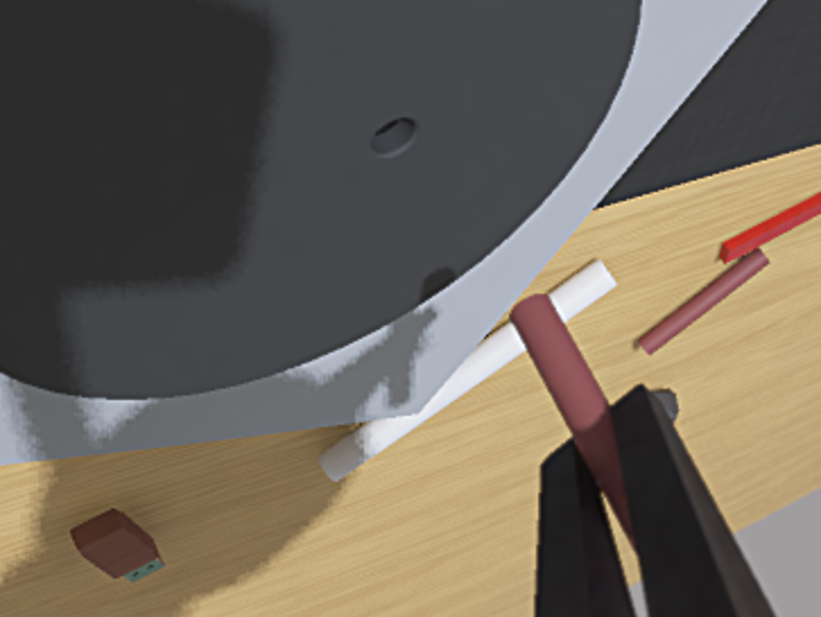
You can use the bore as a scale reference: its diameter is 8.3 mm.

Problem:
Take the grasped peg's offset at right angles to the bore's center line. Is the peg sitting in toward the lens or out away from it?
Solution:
out
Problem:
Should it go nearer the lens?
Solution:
Yes
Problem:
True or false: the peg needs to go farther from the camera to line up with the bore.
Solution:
False
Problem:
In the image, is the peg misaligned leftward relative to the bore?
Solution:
No
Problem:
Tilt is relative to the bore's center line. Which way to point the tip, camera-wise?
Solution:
Toward the camera.
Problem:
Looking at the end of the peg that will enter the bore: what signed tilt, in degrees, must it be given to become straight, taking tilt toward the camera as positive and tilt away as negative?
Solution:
5°
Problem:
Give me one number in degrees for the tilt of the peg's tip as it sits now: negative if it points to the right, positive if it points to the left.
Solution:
-4°
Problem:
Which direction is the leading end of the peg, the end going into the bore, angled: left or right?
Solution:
right
